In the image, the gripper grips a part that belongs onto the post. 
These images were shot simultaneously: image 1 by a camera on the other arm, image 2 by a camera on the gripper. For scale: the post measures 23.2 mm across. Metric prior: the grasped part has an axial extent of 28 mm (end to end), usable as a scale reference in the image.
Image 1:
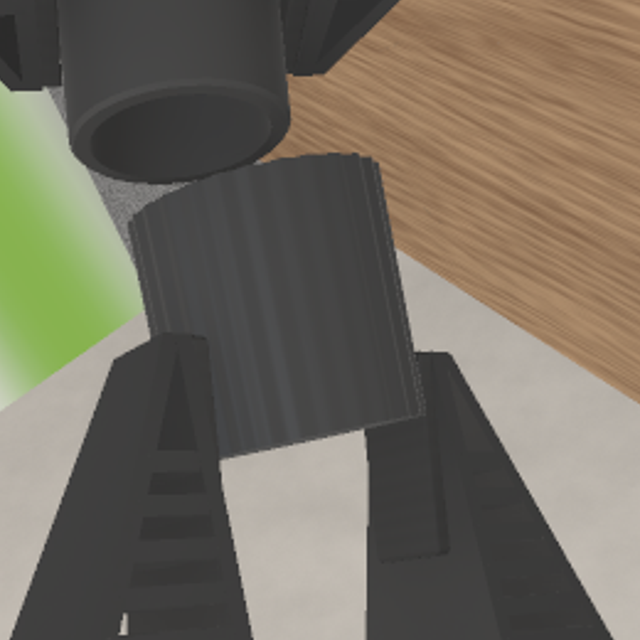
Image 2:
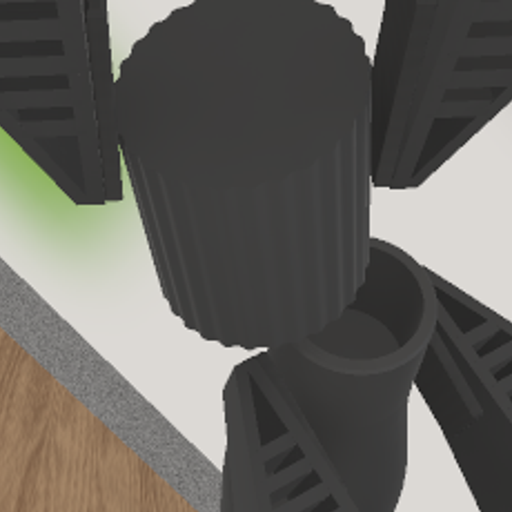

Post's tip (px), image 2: [356, 301]
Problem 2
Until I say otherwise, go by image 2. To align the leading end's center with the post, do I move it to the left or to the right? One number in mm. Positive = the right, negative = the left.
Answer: 14.0
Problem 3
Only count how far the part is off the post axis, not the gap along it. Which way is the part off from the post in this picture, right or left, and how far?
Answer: Left, 14.0 mm
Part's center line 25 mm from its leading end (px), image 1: [294, 415]
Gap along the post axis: 2.6 mm
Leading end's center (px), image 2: [262, 259]
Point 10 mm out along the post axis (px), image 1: [189, 233]
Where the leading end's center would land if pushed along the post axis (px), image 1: [249, 178]
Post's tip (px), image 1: [180, 139]
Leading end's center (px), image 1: [251, 200]
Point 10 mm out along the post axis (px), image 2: [369, 252]
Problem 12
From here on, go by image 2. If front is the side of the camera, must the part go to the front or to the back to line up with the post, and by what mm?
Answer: To the front, 2.0 mm.
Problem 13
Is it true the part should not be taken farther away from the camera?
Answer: Yes
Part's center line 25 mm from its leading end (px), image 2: [242, 108]
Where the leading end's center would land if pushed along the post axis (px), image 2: [261, 272]
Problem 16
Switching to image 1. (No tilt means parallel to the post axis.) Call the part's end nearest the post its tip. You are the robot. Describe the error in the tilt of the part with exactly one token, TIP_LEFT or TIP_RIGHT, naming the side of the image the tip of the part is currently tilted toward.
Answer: TIP_LEFT
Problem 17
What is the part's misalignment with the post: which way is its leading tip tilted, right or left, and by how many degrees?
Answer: Left, 6 degrees
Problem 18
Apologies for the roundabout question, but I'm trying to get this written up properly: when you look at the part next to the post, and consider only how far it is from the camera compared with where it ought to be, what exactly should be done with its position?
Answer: Move it closer to the camera
